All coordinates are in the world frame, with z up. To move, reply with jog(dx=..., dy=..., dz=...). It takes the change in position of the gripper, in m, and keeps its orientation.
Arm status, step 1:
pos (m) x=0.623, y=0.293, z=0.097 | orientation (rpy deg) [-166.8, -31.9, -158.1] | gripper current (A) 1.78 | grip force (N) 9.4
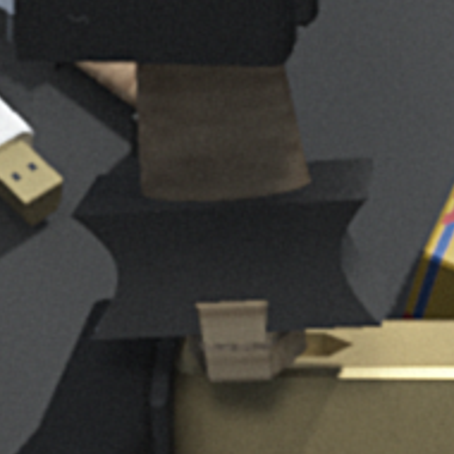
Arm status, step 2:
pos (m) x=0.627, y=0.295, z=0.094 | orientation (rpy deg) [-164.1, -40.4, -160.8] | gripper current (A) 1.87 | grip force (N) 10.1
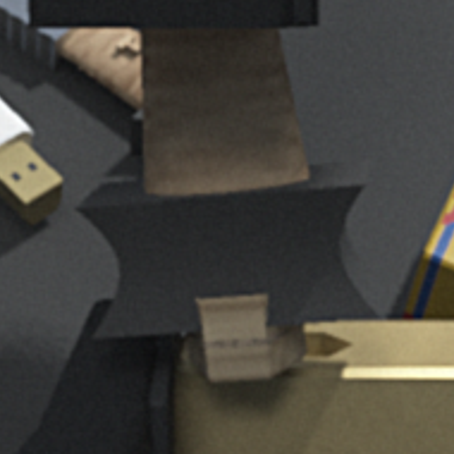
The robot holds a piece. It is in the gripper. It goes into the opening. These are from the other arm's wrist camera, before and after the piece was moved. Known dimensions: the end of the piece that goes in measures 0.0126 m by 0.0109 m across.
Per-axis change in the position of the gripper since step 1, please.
x=0.004, y=0.002, z=-0.003
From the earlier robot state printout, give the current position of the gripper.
x=0.627, y=0.295, z=0.094
